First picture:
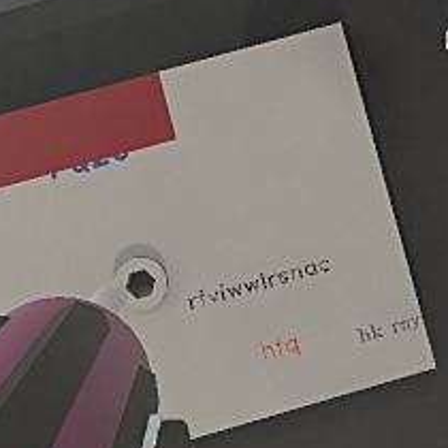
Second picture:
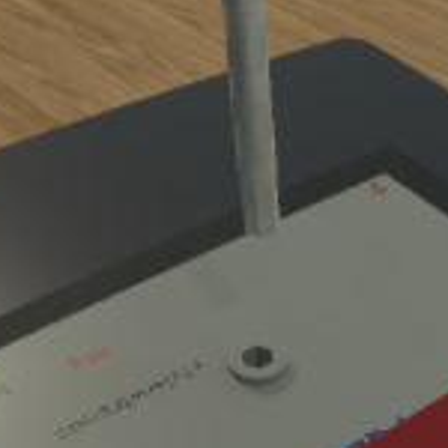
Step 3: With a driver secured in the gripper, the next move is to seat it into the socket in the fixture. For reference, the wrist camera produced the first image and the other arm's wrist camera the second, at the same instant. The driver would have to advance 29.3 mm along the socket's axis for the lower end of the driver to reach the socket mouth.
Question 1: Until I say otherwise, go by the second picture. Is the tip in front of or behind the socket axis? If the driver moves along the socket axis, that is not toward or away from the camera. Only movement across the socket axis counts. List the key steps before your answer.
Tip at x=262, y=229, socket at x=257, y=357
Gap along the axis ≈ 29.3 mm
Pushed straight in, it lands at x=267, y=367
Its miss has a component of 10.4 px toward the viewer
Scale that way ≈ 4.07 px/mm
Offset = 10.4 / 4.07 = 2.6 mm
Final answer: in front
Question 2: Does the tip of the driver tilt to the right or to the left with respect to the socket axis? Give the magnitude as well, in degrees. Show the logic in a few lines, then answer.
Tip at x=262, y=229
30 mm back along its center line: x=246, y=52
If it were straight, that would be at x=259, y=51
The difference has a component of 12.6 px to the left
At about 7.41 px/mm, that's 12.6 / 7.41 = 1.7 mm
Its rear end leans asin(1.7 / 30) = 3° that way, so its tip points to the right
Final answer: 3° right
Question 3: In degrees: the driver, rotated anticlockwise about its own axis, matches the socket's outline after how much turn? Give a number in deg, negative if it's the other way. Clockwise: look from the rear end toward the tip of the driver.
15
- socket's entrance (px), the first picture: x=140, y=284
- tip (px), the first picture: x=113, y=293
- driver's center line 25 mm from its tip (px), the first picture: x=95, y=324
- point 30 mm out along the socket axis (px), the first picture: x=116, y=312
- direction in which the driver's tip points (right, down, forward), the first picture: [-0.10, 0.03, 0.99]
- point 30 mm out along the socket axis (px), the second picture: x=251, y=215
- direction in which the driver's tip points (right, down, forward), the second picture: [0.01, 0.75, 0.66]
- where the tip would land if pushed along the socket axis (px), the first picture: x=136, y=268
